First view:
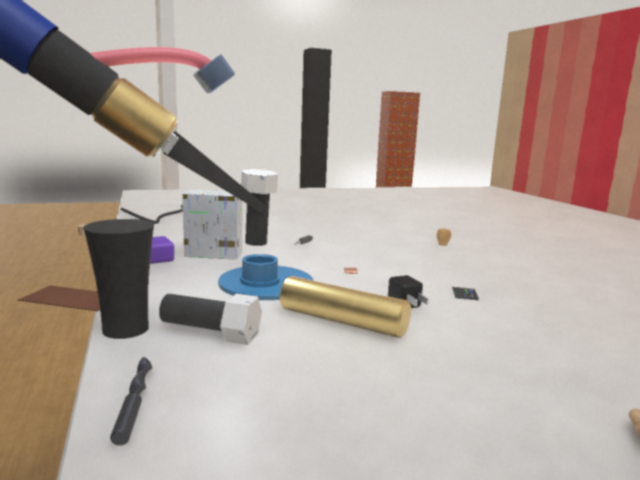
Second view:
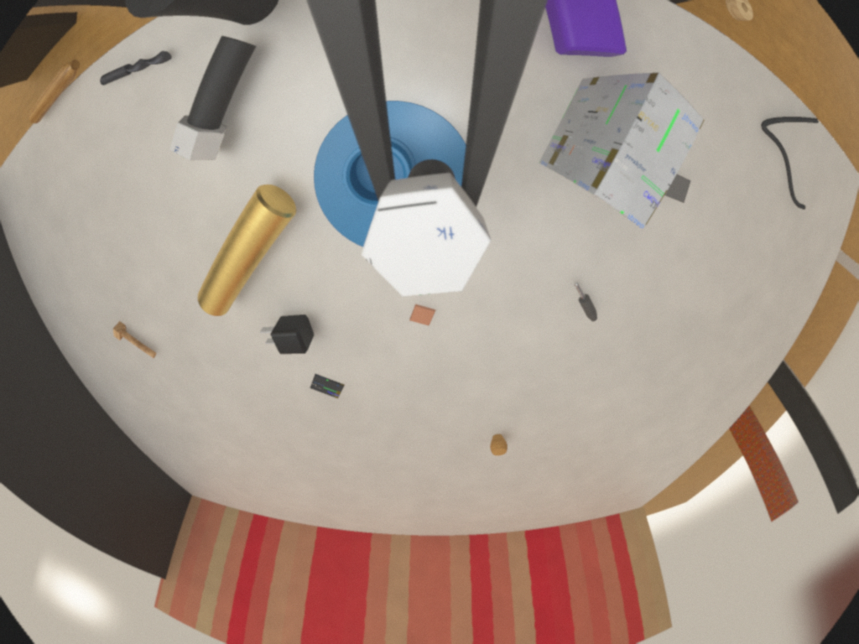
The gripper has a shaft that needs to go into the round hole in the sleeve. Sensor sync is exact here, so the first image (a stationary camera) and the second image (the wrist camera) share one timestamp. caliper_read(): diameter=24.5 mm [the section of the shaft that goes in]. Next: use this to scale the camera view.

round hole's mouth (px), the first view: x=260, y=258
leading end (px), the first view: x=256, y=242
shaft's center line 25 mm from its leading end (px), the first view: x=257, y=220
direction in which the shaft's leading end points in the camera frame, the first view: [-0.08, 0.96, 0.26]
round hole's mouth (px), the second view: x=375, y=176
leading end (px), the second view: x=431, y=181
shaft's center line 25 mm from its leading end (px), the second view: x=430, y=195
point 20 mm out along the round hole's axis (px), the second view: x=369, y=183
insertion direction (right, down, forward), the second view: [0.01, -0.61, 0.79]
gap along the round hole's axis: 9.1 mm
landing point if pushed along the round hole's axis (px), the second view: x=431, y=178
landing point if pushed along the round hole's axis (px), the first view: x=256, y=250

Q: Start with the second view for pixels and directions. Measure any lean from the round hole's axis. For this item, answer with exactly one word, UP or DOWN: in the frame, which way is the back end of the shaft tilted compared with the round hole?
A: DOWN

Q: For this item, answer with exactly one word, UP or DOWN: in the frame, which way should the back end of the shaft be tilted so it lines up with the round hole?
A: UP

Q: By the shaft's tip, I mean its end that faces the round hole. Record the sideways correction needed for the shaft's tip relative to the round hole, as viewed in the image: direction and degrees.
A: Left, 2°

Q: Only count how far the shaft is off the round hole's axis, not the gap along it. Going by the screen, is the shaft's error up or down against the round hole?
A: The error is down on the screen.

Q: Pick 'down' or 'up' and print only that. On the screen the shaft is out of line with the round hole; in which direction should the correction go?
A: up

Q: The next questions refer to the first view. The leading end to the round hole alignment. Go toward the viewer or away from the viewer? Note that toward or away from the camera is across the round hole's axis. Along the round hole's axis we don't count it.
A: toward

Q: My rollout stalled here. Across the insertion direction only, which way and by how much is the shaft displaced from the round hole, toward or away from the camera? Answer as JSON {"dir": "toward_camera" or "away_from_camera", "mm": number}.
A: {"dir": "away_from_camera", "mm": 29.9}
